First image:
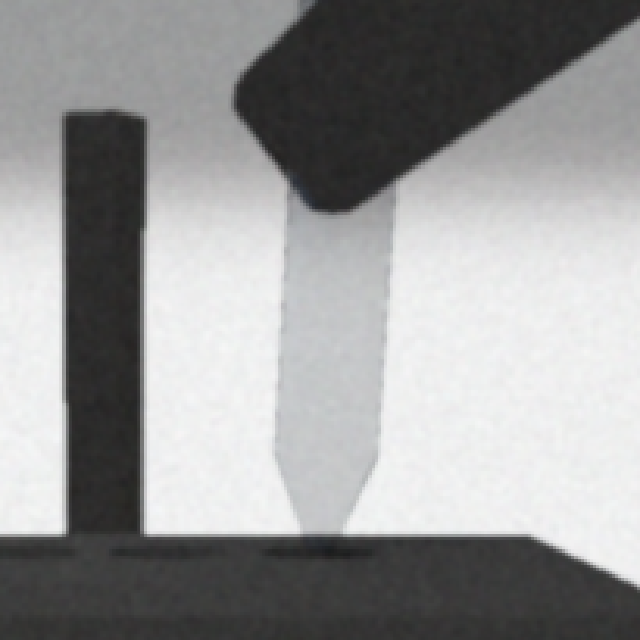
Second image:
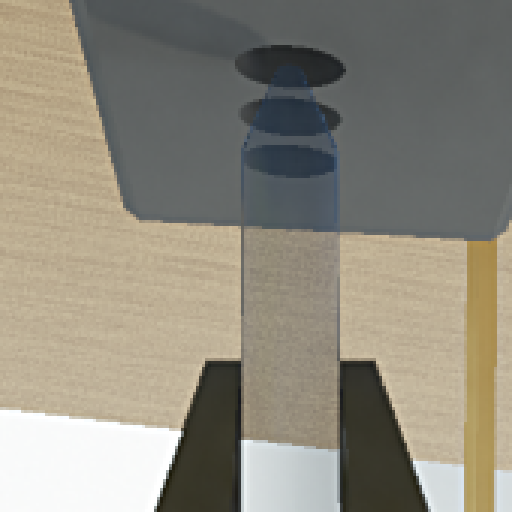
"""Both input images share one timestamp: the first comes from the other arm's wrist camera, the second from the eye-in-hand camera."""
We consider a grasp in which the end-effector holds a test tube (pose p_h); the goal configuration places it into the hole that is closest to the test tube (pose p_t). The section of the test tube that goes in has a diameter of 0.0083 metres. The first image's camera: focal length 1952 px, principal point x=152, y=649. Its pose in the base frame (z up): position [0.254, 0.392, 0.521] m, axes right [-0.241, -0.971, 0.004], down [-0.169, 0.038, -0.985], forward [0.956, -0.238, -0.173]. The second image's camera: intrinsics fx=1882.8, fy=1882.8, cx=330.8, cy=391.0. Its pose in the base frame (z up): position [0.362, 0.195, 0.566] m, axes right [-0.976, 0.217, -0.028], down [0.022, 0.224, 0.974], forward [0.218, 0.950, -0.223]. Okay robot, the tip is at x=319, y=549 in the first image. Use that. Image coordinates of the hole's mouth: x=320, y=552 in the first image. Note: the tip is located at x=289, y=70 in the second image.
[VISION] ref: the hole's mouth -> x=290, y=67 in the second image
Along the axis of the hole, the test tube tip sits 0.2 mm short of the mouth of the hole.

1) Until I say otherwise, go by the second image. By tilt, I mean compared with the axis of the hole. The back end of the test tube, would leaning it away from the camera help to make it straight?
Yes

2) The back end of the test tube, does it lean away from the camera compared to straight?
No
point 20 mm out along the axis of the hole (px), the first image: x=323, y=296
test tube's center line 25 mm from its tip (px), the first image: x=339, y=228
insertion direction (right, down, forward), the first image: [0.00, 0.99, 0.15]
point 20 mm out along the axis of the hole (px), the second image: x=276, y=290
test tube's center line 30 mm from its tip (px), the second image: x=290, y=406
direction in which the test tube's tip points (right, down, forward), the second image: [-0.01, -0.97, 0.26]
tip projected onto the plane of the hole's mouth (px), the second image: x=289, y=67
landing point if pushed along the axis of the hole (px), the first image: x=319, y=552

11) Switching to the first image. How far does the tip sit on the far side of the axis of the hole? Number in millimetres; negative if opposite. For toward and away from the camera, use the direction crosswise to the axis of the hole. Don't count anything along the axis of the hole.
+0.1
